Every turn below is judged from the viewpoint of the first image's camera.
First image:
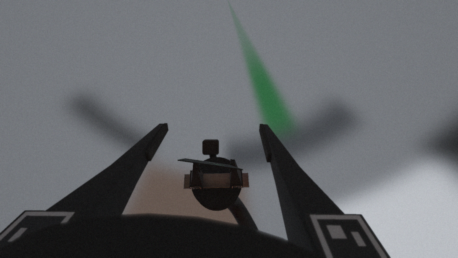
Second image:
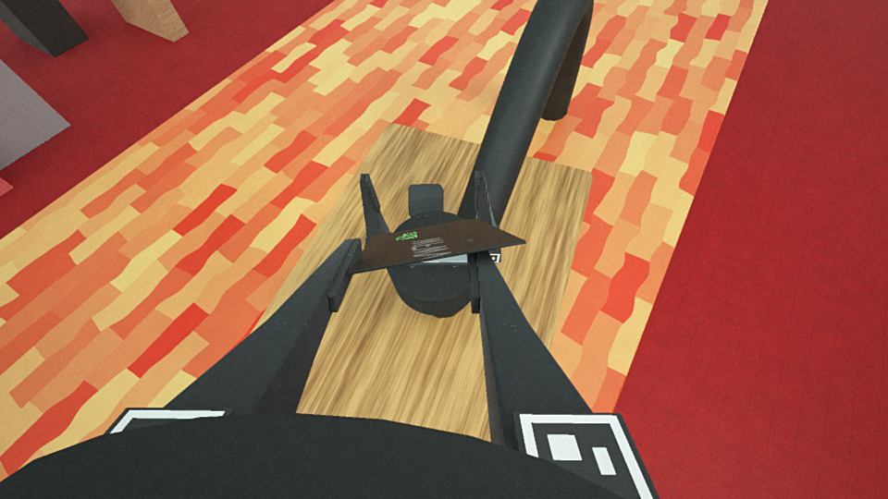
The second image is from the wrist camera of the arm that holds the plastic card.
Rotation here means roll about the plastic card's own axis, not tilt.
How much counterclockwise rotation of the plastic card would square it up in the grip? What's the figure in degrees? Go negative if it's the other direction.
10
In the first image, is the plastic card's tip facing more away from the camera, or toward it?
Toward
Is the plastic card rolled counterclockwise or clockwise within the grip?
Clockwise
